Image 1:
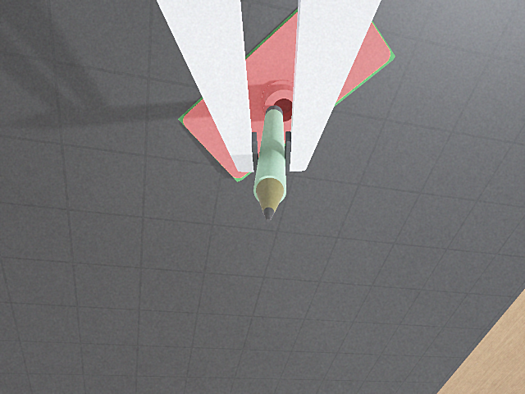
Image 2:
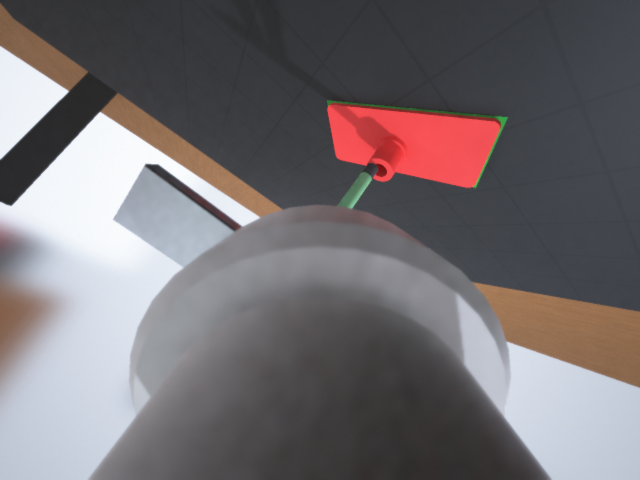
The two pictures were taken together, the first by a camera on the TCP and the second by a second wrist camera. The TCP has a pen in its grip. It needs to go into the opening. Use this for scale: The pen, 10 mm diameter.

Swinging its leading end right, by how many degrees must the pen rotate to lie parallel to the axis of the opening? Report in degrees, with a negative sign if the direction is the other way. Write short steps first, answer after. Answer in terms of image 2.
Leading end at (372, 167)
30 mm back along its center line: (355, 191)
If it were straight, that would be at (356, 192)
The difference has a component of 0.8 px left
At about 1.3 px/mm, that's 0.8 / 1.3 = 0.6 mm
Its rear end leans asin(0.6 / 30) = 1° that way, so its leading end points right
=> -1
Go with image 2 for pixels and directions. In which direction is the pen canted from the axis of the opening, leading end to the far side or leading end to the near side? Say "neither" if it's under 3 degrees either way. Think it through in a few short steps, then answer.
If it were straight, the pen would be seen about 47° from end-on
It's seen about 46° from end-on
Its rear end leans 47 - 46 = 1° to the near side, so its leading end points to the far side
=> neither
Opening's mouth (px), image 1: (283, 110)
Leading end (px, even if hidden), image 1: (274, 113)
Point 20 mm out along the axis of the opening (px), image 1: (285, 118)
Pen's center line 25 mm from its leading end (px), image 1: (273, 124)
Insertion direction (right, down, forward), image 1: [0.02, -0.43, 0.90]
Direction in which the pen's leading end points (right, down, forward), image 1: [0.04, -0.42, 0.90]
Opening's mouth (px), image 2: (379, 170)
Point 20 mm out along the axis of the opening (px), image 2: (368, 187)
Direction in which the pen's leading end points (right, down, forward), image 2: [0.53, -0.75, 0.39]
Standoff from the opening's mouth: 0.2 mm
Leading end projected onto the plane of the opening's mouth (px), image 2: (373, 166)
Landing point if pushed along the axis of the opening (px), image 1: (274, 113)
